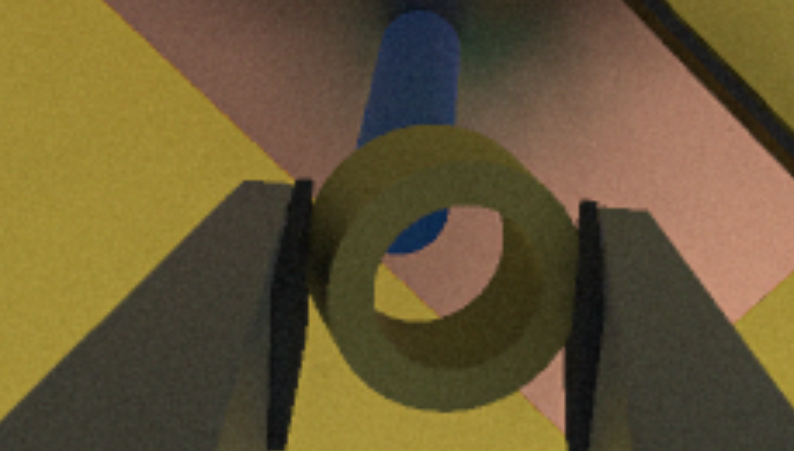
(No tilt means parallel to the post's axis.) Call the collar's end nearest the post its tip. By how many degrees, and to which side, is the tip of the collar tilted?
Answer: 16.0° to the left
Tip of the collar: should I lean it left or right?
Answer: Right.
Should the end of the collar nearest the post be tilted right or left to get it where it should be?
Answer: right
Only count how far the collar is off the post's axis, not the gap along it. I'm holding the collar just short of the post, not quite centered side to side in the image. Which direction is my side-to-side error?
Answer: Rightward.
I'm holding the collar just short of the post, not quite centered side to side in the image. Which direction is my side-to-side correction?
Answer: Leftward.
